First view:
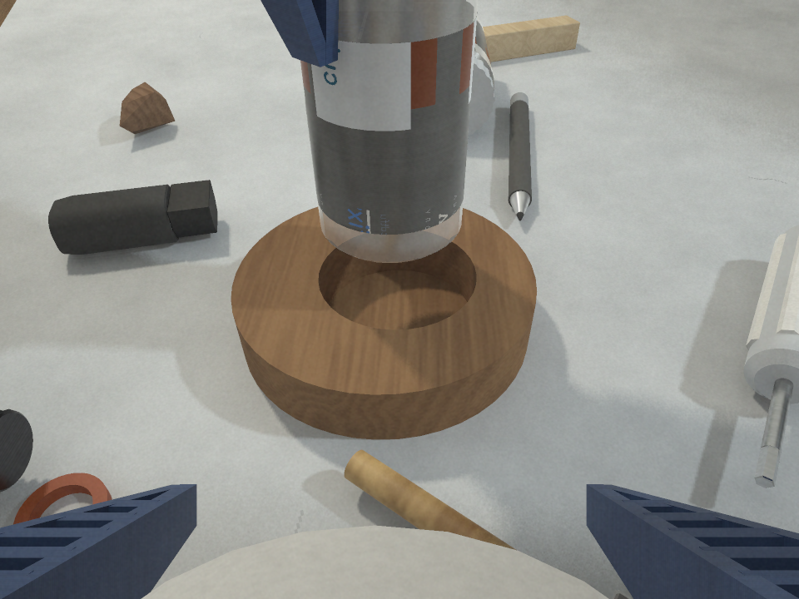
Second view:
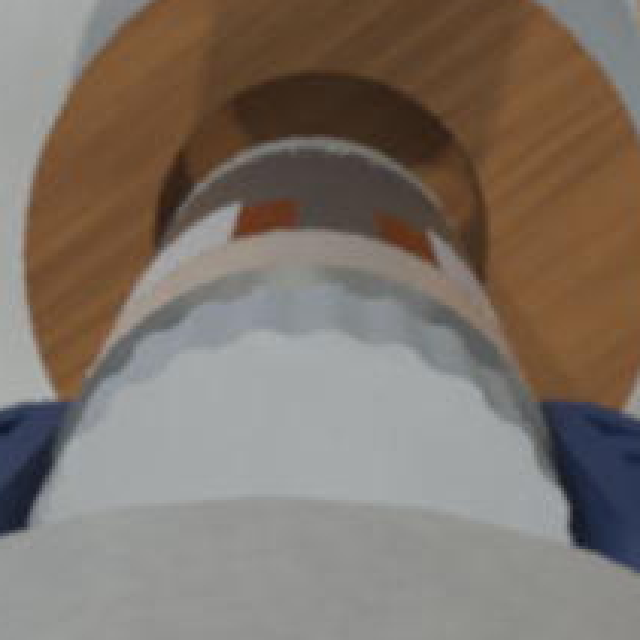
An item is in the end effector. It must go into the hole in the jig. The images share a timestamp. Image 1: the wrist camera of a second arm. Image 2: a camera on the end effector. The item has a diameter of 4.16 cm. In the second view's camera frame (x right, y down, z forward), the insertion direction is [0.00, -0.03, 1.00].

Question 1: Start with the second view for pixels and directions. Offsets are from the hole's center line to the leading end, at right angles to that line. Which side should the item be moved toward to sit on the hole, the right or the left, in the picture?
right
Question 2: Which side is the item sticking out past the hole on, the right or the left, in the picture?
left
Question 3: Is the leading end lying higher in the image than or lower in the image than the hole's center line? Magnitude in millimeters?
lower, 3.0 mm
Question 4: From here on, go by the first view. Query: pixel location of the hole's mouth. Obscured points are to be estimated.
(397, 274)
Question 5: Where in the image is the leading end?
(391, 223)
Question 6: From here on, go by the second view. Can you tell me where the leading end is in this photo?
(311, 291)
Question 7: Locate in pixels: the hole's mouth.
(321, 239)
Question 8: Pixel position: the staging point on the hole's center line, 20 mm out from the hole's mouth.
(320, 274)
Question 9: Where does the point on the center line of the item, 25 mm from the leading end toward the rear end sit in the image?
(309, 348)
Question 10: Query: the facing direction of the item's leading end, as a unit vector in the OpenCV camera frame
[0.00, -0.02, 1.00]
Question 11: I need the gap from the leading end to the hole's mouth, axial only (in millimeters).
17.1 mm
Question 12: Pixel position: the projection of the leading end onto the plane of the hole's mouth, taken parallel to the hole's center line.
(312, 260)
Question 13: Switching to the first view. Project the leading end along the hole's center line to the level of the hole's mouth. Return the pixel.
(392, 268)
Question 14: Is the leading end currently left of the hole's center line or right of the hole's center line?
left
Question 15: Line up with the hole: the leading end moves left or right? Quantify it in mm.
right, 1.5 mm
